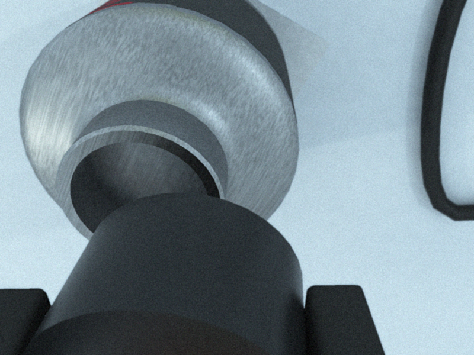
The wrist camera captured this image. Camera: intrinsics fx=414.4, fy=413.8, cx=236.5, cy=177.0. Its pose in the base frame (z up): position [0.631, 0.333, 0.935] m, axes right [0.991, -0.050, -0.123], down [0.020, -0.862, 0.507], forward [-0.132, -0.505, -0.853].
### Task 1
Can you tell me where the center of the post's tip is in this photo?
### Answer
(140, 203)

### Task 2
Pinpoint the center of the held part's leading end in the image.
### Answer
(194, 279)

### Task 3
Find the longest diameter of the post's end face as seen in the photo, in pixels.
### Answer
166

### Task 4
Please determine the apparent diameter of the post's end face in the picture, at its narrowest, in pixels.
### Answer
127

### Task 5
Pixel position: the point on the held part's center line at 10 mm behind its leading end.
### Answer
(181, 329)

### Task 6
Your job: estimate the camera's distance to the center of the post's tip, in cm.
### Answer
8.0 cm

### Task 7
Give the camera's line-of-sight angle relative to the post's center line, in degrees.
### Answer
39.7

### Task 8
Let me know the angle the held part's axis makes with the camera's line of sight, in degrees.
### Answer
48.2

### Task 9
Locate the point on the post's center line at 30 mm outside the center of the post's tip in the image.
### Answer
(83, 345)

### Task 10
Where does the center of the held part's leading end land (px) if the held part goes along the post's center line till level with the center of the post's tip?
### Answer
(202, 230)

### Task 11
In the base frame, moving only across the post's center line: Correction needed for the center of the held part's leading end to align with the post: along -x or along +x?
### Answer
-x

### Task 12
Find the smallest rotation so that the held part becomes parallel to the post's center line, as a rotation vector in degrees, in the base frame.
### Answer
[0, 3, 0]

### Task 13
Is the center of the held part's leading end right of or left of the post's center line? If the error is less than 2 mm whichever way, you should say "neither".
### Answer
Right

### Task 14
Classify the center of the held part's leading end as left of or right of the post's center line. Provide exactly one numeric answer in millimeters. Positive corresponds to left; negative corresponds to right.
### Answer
-12.7

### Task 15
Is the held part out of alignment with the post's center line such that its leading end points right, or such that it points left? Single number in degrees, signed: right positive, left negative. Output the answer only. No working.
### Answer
3.0

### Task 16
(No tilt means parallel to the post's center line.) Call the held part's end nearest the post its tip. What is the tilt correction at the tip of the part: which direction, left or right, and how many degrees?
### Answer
Left, 3.0°

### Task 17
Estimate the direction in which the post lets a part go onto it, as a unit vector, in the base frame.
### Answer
[-0.08, 0.05, -1.00]

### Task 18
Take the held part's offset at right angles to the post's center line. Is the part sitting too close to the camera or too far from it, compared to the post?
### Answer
Too far

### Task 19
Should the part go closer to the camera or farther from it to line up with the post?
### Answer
Closer

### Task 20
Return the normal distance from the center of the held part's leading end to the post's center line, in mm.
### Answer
13.0
